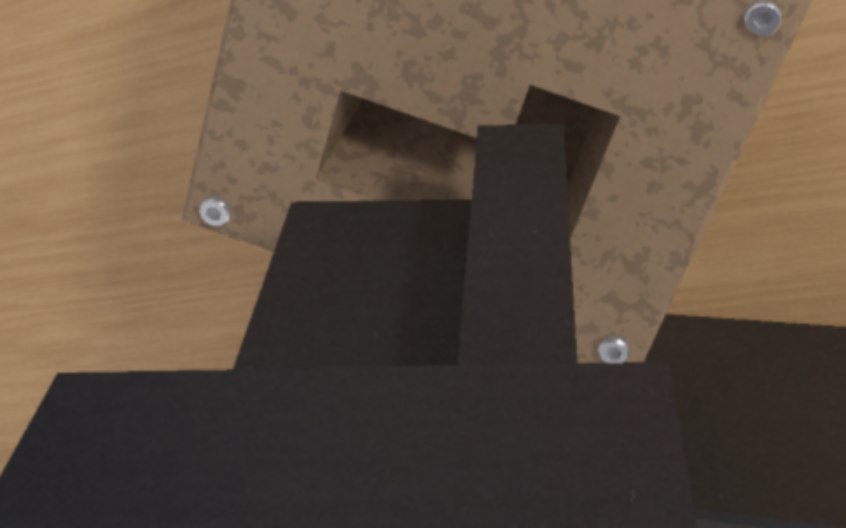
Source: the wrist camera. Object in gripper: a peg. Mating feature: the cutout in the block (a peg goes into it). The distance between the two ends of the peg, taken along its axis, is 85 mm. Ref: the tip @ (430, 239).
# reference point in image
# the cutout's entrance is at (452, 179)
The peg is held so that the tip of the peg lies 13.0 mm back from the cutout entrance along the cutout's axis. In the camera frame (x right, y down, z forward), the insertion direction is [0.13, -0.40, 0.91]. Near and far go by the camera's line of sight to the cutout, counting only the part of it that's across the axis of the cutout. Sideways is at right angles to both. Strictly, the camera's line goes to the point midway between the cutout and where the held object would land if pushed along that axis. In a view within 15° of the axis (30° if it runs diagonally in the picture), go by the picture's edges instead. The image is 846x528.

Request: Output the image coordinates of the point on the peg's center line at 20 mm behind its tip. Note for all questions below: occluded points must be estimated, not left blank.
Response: (418, 328)

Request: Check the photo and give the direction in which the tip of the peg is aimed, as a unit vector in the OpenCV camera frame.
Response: [-0.03, -0.37, 0.93]

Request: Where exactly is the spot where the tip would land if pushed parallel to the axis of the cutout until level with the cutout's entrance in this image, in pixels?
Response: (449, 189)

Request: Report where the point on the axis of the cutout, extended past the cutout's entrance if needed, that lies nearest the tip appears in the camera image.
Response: (433, 228)

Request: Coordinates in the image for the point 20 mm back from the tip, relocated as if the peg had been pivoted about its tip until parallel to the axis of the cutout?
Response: (394, 331)

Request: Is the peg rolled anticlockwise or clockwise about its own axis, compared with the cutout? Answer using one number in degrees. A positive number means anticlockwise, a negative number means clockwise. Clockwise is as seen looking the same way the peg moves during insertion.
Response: 18.2

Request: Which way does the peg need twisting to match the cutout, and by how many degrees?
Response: Clockwise, 18.2°

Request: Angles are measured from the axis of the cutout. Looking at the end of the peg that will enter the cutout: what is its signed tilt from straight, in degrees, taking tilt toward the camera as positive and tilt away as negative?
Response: -4.7°

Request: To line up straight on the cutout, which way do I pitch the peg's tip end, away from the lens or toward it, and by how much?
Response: Toward the lens, 4.7°

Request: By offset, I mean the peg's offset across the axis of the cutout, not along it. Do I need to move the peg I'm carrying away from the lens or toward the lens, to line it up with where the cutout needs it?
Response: I need to move it toward the lens.

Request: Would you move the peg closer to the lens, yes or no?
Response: Yes

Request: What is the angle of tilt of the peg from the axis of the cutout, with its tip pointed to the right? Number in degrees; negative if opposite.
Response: -7.6
